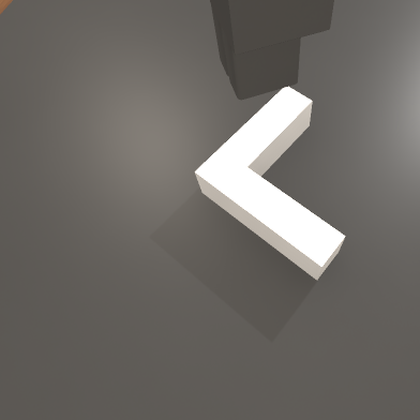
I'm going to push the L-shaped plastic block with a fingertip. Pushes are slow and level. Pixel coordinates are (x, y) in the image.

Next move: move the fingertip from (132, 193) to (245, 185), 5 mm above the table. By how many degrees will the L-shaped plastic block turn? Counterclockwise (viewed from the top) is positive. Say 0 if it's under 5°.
0

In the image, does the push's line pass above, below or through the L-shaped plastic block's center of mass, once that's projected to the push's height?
Through it

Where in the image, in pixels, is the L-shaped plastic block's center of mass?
(267, 178)

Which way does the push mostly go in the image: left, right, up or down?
right
